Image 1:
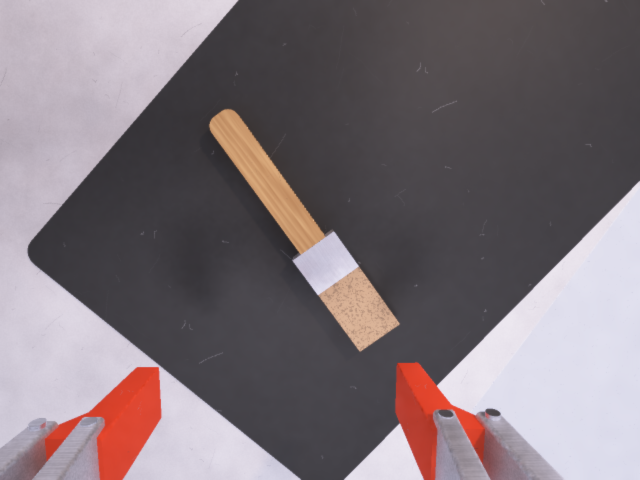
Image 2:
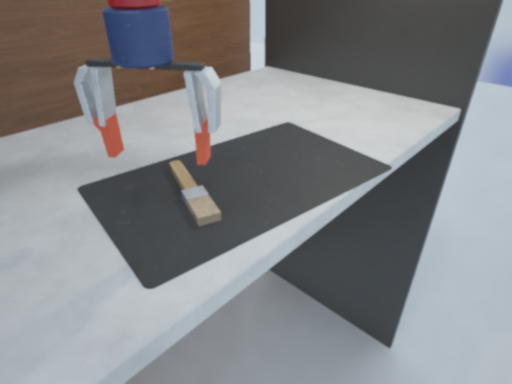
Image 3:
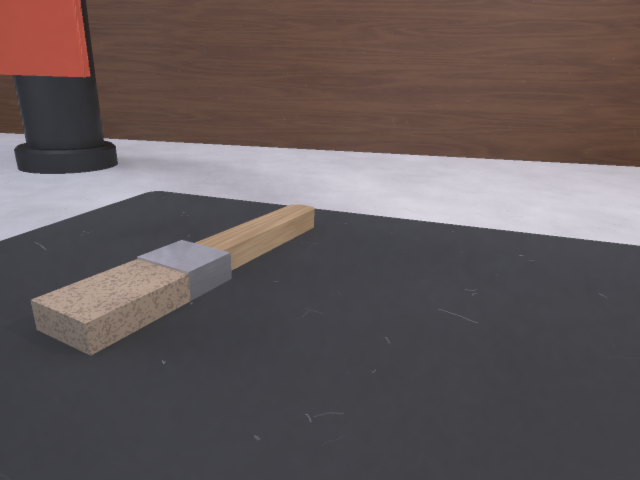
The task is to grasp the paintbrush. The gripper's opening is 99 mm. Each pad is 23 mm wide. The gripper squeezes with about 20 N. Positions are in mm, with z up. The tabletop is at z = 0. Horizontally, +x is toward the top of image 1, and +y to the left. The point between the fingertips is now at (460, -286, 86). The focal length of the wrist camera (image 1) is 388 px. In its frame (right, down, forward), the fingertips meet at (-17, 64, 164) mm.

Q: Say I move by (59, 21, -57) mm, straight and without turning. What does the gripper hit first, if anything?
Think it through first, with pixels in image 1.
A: Path of the gripper's tip: (279, 390) to (246, 235)
Height above the table: 86 mm to 29 mm
Nothing is in the way.
Answer: Nothing

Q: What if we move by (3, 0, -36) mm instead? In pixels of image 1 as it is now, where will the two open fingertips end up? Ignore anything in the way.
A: (185, 350) and (379, 347)

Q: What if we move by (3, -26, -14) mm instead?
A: (228, 368) and (443, 365)

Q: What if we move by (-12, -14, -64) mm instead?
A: (226, 353) and (393, 351)

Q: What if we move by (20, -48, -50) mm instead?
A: (282, 308) and (461, 306)

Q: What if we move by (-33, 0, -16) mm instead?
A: (176, 441) and (386, 436)

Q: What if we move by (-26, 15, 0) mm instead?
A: (128, 451) and (361, 445)

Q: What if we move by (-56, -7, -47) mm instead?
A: (208, 443) and (385, 439)
